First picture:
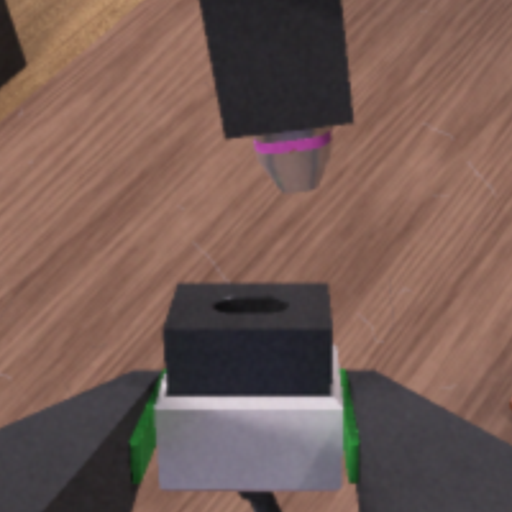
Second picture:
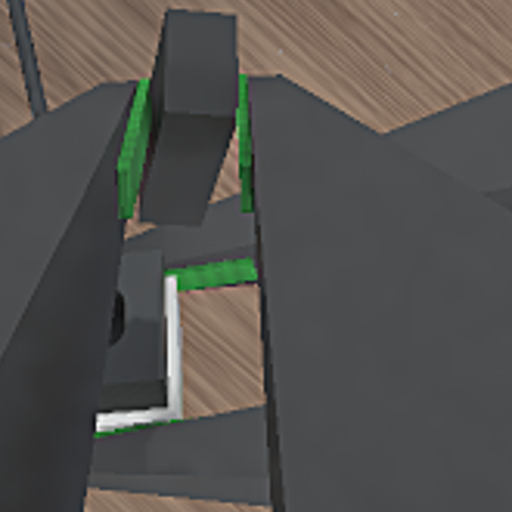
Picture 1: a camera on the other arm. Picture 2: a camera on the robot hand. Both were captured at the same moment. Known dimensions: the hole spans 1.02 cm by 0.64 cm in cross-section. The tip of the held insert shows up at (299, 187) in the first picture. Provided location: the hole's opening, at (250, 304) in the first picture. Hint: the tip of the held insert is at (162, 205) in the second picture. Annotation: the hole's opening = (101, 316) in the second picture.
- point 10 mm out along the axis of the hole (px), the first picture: (249, 233)
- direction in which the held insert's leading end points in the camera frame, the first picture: [0.14, 0.80, 0.59]
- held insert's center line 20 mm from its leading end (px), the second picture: (181, 135)
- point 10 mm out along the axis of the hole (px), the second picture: (93, 282)
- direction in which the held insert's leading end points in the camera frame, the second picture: [-0.21, 0.54, 0.82]
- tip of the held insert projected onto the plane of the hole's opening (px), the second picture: (171, 273)
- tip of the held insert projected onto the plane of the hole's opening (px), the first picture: (299, 333)

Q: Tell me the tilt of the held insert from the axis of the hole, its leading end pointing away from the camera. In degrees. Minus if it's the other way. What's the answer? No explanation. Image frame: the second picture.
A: +9.6

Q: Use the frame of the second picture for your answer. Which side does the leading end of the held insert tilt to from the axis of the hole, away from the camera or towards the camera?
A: away

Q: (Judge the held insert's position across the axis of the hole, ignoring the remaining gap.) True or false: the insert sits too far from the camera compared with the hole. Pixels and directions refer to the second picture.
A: True

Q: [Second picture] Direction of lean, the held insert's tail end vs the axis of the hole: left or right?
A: right

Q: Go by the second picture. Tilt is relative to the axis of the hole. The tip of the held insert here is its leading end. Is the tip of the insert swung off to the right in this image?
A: No.

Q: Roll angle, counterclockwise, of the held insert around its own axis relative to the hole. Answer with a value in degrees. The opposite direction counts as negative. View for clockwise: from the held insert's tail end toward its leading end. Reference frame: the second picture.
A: -1.8

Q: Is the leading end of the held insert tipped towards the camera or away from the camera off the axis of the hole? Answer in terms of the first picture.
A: away

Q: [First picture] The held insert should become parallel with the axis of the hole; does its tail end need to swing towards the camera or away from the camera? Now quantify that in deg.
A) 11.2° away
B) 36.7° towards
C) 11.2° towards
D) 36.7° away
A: A
